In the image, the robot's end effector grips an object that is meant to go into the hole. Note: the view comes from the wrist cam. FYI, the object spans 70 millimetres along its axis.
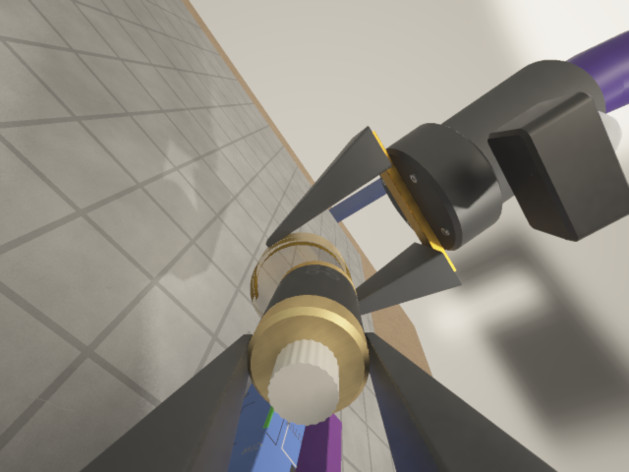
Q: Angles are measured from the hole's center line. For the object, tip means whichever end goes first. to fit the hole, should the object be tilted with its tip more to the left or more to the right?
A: left
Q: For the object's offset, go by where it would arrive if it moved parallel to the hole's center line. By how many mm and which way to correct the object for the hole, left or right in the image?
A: 8 mm left
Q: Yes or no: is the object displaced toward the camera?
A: No
